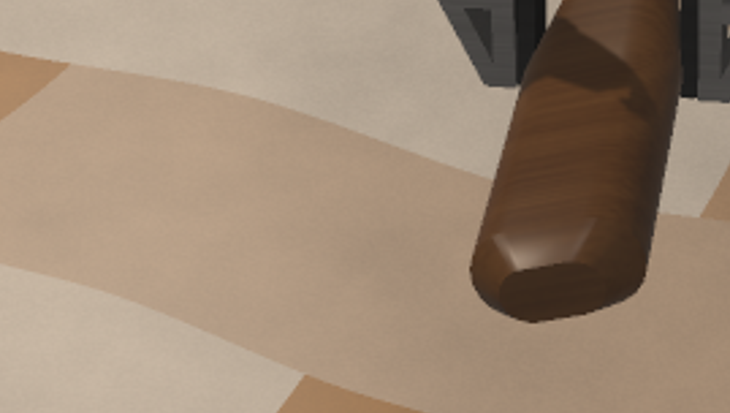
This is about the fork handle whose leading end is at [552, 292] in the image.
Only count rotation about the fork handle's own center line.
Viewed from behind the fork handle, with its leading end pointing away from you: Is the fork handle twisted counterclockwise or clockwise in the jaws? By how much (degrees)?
Clockwise, 16°

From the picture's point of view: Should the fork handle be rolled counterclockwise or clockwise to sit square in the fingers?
Clockwise

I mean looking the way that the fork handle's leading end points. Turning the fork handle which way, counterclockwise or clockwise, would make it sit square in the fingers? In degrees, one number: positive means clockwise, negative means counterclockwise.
-16
